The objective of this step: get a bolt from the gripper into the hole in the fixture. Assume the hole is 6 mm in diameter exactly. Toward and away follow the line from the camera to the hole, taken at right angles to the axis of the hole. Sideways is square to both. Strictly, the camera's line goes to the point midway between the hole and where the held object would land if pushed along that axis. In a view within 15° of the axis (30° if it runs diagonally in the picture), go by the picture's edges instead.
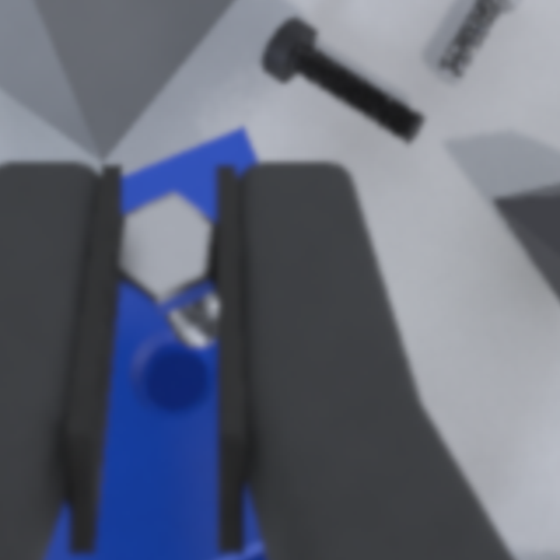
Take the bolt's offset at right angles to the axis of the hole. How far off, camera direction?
3 mm too far from the camera.
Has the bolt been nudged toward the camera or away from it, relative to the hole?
Away from it
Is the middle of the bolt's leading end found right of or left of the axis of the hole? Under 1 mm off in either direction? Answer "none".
Right
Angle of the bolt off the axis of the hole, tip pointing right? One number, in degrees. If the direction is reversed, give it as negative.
1
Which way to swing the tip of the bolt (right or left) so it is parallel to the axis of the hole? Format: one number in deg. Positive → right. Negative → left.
-1
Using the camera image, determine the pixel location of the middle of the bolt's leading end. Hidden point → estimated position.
(197, 320)
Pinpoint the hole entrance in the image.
(173, 372)
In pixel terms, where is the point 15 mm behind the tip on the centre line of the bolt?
(175, 270)
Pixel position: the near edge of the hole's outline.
(186, 404)
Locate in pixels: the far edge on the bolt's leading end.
(187, 295)
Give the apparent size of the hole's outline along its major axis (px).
70
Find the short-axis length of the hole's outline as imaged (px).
65
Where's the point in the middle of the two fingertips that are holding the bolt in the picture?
(169, 209)
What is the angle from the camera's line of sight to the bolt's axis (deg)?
17
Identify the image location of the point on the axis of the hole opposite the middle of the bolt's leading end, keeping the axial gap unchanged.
(172, 372)
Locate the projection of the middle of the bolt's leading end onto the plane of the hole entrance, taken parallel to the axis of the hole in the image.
(197, 321)
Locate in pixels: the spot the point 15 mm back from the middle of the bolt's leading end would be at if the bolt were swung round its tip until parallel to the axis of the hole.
(176, 264)
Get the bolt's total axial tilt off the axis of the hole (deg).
2
